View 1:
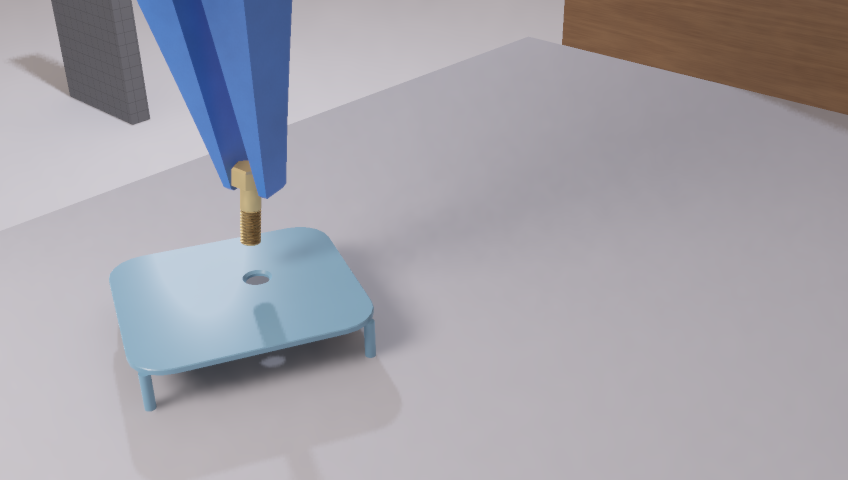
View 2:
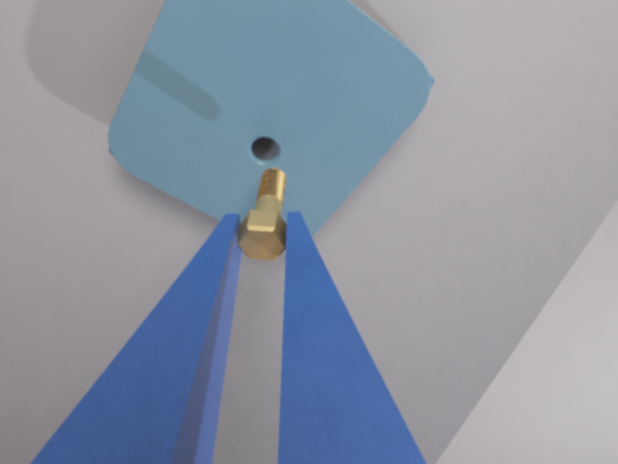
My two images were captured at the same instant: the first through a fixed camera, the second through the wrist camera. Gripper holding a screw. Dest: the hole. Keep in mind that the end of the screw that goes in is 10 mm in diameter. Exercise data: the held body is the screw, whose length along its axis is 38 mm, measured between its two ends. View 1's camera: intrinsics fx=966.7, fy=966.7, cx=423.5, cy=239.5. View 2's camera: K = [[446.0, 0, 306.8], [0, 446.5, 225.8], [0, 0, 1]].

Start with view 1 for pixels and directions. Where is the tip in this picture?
(250, 241)
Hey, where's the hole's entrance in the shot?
(257, 277)
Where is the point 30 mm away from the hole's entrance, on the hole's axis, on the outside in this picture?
(251, 221)
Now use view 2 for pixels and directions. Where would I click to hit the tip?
(274, 177)
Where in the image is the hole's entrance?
(264, 151)
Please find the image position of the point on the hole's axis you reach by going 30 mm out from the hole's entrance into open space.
(256, 188)
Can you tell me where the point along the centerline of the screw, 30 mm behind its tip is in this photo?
(264, 228)
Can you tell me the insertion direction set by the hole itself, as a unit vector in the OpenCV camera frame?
[0.01, -0.59, 0.80]
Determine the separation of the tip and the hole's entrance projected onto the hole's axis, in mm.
16.0 mm
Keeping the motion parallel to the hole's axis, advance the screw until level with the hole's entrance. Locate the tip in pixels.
(276, 158)
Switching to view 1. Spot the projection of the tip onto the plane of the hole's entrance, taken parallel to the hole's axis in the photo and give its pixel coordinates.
(253, 271)
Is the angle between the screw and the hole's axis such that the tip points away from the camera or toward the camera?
Toward
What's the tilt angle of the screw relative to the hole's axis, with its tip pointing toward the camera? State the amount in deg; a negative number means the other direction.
2.3
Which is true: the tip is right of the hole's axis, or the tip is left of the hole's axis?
Left
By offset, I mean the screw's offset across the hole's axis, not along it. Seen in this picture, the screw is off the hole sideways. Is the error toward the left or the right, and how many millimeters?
Toward the left, 1.3 mm
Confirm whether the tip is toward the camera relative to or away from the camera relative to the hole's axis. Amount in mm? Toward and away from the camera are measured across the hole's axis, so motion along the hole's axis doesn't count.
Away, 6.1 mm
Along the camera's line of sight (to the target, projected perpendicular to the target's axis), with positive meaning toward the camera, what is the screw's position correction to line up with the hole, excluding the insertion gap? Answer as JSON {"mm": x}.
{"mm": 6.1}
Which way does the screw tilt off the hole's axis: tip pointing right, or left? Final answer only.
Left
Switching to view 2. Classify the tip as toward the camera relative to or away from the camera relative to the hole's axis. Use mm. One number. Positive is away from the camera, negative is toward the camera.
2.3
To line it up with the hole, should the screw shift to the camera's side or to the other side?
the camera's side
